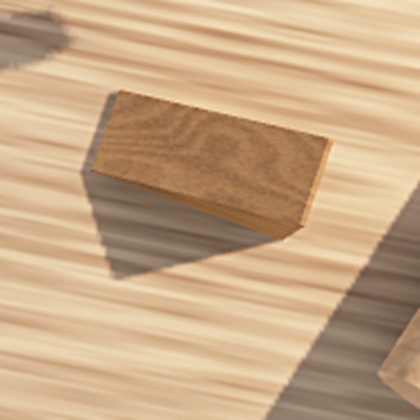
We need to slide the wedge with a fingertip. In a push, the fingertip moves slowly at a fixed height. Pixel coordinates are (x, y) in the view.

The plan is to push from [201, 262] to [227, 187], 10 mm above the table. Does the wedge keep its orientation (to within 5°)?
Yes
